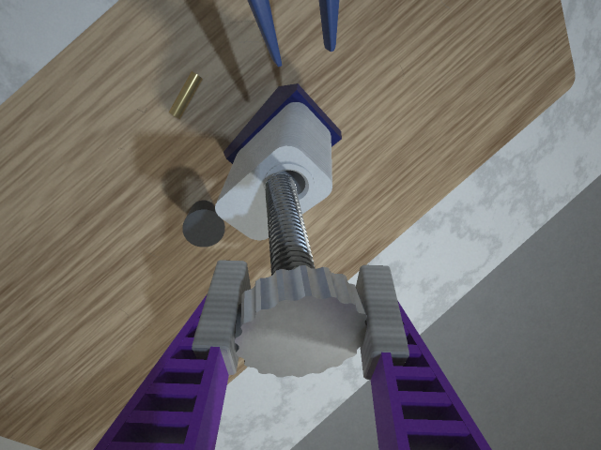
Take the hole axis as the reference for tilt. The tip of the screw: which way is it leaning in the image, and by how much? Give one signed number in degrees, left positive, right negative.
10°

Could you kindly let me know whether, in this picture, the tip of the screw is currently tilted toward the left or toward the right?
The tip is tilted toward the left.

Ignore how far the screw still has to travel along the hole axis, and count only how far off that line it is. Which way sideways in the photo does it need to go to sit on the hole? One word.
right

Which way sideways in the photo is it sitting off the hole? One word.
left

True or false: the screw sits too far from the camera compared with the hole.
False

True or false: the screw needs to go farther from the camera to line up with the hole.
True

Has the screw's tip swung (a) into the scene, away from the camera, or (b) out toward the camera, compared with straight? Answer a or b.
a

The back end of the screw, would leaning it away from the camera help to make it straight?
Yes

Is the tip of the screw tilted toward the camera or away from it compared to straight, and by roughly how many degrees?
Away from the camera, 8°
